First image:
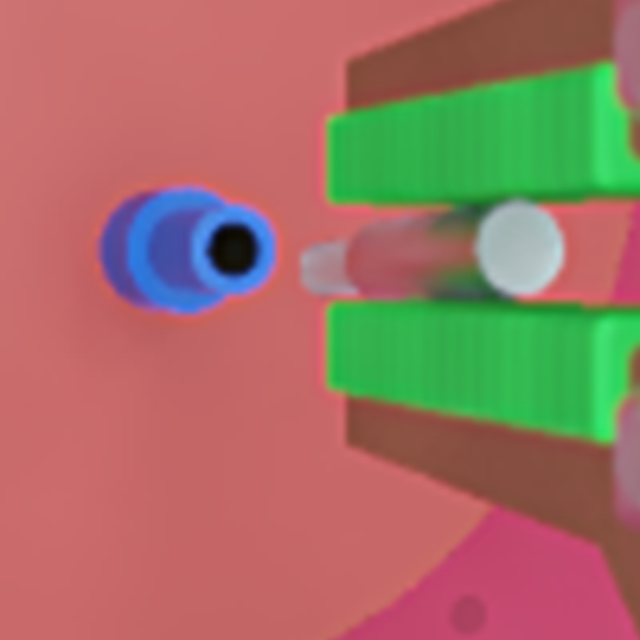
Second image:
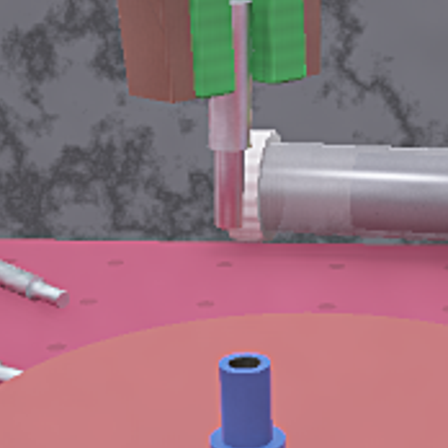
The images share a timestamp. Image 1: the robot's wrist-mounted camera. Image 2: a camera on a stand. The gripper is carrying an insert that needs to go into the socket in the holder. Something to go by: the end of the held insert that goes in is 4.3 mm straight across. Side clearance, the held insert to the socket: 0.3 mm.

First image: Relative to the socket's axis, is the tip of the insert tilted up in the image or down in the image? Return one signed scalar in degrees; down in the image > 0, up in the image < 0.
2.8

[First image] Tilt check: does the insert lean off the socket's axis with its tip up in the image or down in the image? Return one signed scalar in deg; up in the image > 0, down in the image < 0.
-2.8

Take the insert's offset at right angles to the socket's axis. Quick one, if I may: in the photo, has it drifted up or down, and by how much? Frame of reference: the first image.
Down, 1.6 mm

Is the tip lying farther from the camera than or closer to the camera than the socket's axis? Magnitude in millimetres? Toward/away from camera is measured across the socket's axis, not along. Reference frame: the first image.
Closer, 0.6 mm

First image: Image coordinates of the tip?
(323,269)

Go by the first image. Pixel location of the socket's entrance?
(233,249)

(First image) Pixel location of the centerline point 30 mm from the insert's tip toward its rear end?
(500,250)

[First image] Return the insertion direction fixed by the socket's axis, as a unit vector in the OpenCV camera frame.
[-0.23, 0.00, 0.97]

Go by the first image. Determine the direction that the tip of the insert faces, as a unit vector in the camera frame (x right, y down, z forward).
[-0.23, 0.05, 0.97]

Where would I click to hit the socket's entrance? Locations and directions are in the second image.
(244,362)

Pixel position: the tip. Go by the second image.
(229,225)

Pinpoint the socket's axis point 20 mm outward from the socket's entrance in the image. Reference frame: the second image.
(240,240)

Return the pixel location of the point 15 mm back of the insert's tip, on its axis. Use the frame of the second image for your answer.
(229,125)

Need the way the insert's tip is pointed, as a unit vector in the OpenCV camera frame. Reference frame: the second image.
[0.00, 0.94, 0.35]

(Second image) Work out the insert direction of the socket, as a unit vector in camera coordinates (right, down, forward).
[0.04, 0.93, 0.37]

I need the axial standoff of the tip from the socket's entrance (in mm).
22.5 mm

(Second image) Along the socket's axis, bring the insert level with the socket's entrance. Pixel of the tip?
(234,364)

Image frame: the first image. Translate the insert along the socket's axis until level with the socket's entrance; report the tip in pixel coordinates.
(227,267)

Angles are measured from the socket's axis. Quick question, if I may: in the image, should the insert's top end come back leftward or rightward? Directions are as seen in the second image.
It should come back 2.4° leftward.

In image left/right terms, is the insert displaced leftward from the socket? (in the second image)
Yes

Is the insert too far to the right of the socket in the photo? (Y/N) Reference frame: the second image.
N
